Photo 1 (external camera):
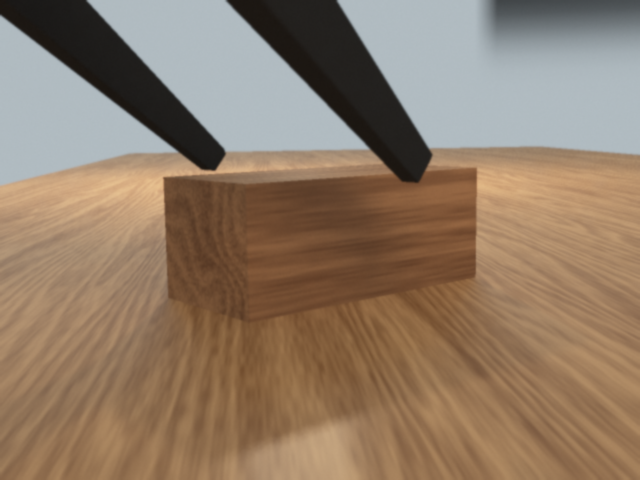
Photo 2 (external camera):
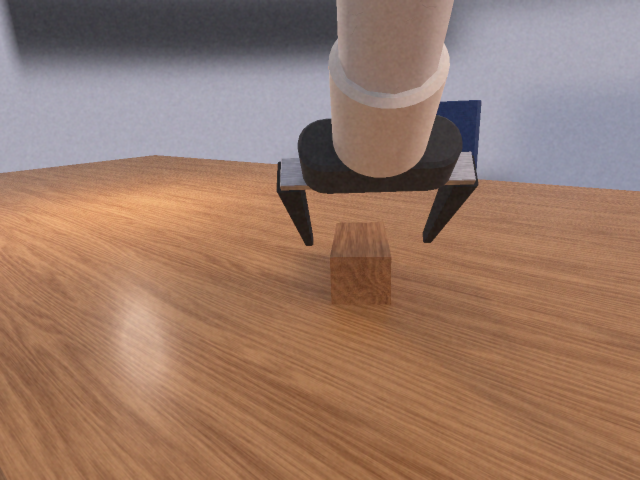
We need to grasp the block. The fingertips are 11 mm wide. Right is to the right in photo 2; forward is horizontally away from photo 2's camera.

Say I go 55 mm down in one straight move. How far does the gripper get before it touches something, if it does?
About 45 mm
